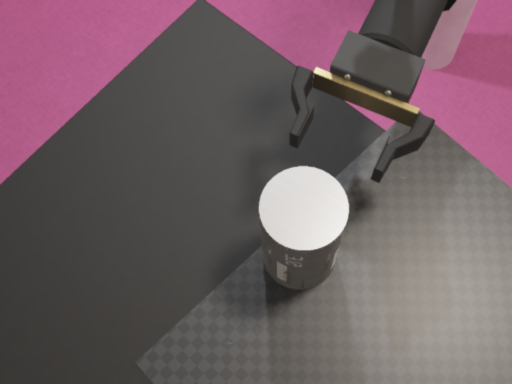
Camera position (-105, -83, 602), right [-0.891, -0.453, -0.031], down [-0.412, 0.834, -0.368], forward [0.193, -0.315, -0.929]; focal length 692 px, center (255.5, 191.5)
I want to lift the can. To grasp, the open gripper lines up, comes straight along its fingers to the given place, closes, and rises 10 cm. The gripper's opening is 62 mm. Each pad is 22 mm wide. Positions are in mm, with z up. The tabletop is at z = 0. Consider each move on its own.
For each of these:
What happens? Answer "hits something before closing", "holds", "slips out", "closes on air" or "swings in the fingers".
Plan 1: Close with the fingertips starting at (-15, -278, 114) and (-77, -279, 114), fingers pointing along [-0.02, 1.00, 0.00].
slips out
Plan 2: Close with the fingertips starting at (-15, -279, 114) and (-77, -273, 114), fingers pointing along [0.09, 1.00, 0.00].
slips out
